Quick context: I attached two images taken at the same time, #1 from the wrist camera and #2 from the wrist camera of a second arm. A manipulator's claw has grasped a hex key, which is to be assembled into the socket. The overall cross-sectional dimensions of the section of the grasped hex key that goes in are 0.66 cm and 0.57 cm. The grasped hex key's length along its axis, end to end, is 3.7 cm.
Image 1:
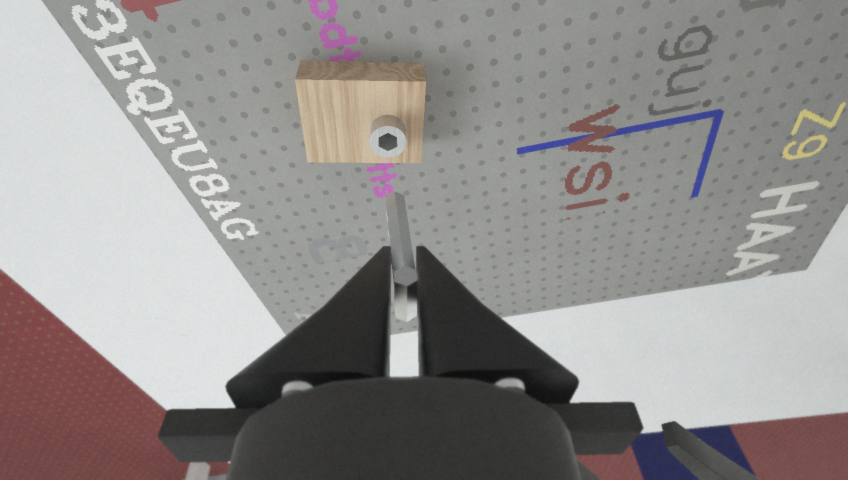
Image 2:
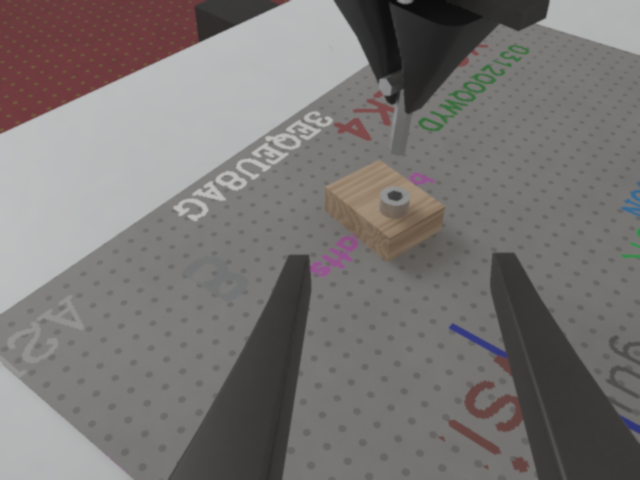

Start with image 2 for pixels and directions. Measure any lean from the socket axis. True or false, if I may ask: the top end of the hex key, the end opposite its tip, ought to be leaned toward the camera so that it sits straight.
False

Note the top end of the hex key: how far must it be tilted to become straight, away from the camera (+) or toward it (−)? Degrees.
3°

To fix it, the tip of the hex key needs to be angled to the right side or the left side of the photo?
It needs to be angled to the right side.

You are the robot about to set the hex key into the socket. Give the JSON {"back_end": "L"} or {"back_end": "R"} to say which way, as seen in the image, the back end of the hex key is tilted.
{"back_end": "R"}

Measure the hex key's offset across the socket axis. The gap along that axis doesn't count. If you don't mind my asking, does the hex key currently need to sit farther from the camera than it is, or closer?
farther

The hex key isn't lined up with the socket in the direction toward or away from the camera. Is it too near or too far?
Too near

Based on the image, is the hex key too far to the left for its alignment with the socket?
Yes
